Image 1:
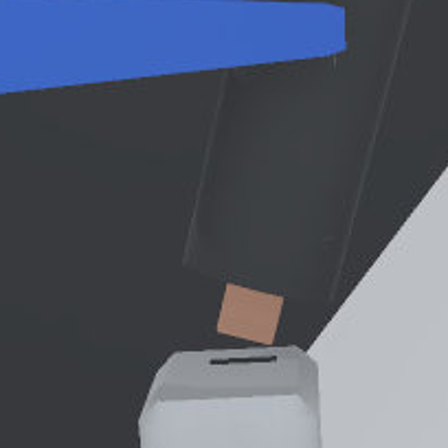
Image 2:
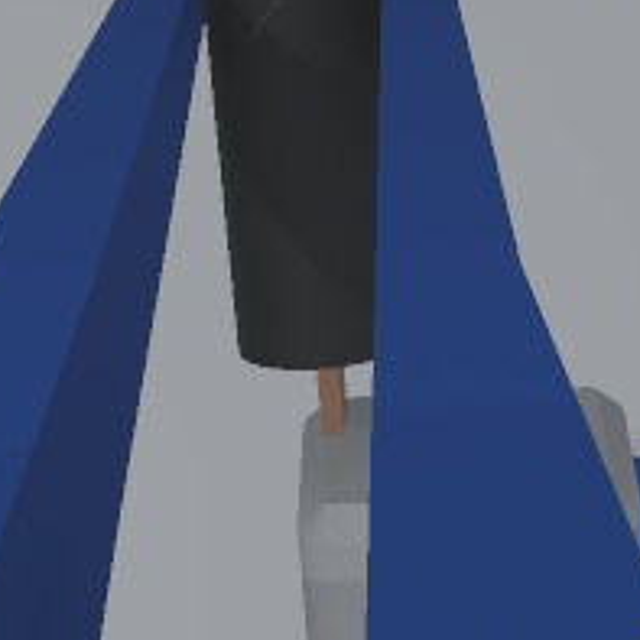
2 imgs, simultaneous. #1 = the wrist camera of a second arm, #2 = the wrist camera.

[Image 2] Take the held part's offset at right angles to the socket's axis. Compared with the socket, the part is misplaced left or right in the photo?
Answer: Left
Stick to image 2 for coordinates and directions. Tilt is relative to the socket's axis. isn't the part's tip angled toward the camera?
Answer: yes
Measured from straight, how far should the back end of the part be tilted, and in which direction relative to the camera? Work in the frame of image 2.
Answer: 17°, toward the camera
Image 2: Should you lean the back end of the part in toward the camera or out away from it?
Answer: toward
